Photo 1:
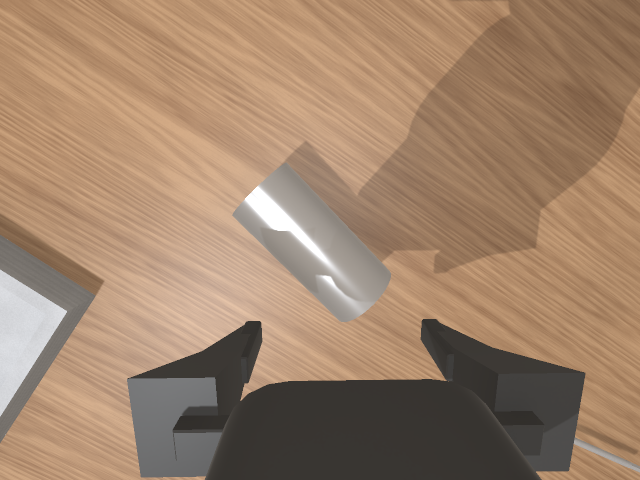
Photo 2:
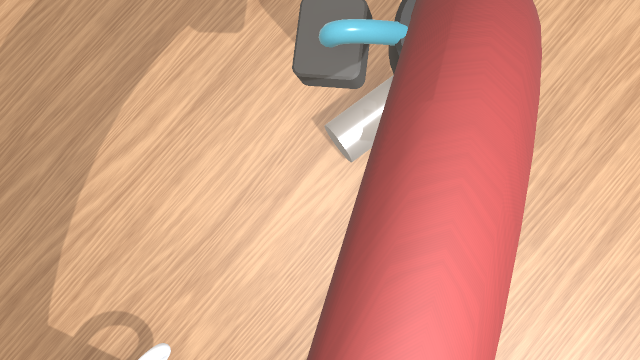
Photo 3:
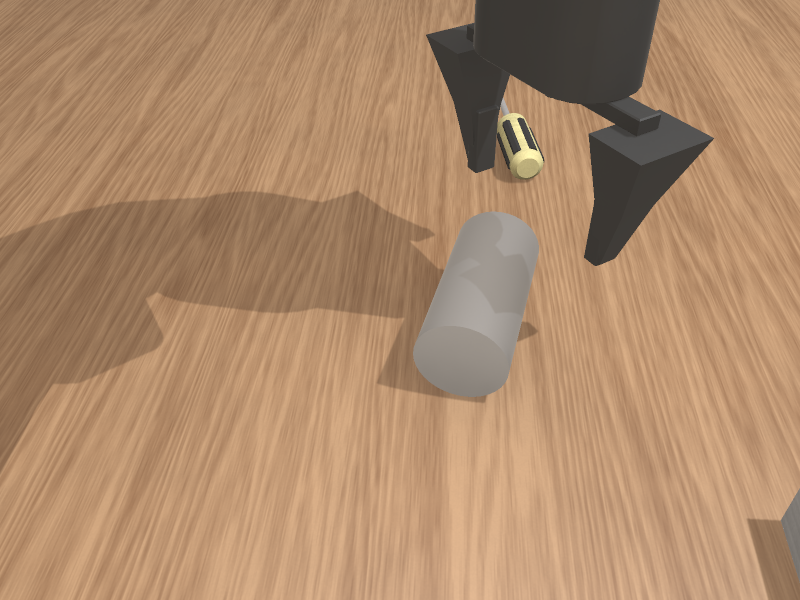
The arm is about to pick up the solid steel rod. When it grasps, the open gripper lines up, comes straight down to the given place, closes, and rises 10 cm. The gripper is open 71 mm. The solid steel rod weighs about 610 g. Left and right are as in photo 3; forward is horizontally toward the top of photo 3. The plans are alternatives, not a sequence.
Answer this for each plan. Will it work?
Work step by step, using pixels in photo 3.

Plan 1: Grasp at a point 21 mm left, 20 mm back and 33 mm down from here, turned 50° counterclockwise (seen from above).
Open fingertips: [402, 292] and [570, 308]
Their height above the table: 11 mm
Way in: clear.
The fingers overlap it by 26 mm from their tips.
Width at the pads: 37 mm
Once gripped, the pads press on it about 5° from head-on.
Weight: about 610 g
Center of mass: [480, 299], 8 mm horizontally from the middle of where it's gripped
The pads can hold that.
Answer: Yes.

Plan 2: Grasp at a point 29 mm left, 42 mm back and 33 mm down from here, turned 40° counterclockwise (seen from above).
Open fingertips: [386, 317] and [556, 357]
Their height above the table: 11 mm
Way in: clear.
The fingers overlap it by 26 mm from their tips.
Width at the pads: 36 mm
Once gripped, the pads press on it head-on.
Weight: about 610 g
Center of mass: [480, 299], 15 mm horizontally from the middle of where it's gripped
The pads can hold that.
Answer: Yes.

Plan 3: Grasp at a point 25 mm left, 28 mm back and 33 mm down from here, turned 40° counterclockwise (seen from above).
Open fingertips: [396, 295] and [561, 332]
Their height above the table: 10 mm
Way in: clear.
The fingers overlap it by 26 mm from their tips.
Width at the pads: 36 mm
Once gripped, the pads press on it head-on.
Weight: about 610 g
Center of mass: [480, 299], 0 mm horizontally from the middle of where it's gripped
The pads can hold that.
Answer: Yes.
